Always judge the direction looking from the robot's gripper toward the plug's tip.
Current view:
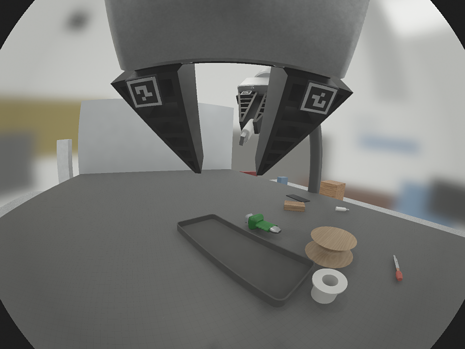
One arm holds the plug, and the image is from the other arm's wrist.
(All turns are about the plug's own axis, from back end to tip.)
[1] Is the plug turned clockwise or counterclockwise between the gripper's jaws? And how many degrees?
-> 17° counterclockwise

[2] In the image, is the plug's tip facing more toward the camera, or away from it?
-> Toward
